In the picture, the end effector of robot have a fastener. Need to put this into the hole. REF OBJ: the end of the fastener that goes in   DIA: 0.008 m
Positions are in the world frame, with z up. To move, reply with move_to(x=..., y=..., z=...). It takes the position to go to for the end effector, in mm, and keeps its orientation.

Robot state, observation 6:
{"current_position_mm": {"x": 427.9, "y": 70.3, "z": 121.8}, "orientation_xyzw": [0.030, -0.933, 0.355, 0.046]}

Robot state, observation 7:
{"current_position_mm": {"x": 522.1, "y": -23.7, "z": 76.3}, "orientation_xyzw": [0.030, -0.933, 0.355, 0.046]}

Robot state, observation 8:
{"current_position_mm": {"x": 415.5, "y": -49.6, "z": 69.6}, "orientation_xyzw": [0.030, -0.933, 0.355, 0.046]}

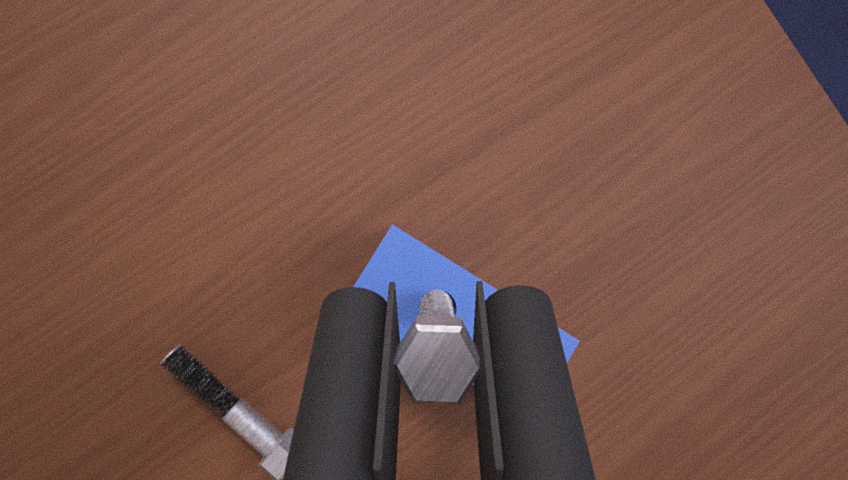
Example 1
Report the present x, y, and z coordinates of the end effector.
{"x": 415.5, "y": -49.6, "z": 69.6}
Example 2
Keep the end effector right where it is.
move_to(x=415.5, y=-49.6, z=69.6)
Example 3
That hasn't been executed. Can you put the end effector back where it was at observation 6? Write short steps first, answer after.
Now at {"x": 415.5, "y": -49.6, "z": 69.6}
Move by {"x": 12.4, "y": 119.9, "z": 52.2}
x: 415.5 + 12.4 = 427.9
y: -49.6 + 119.9 = 70.3
z: 69.6 + 52.2 = 121.8
Final answer: move_to(x=427.9, y=70.3, z=121.8)
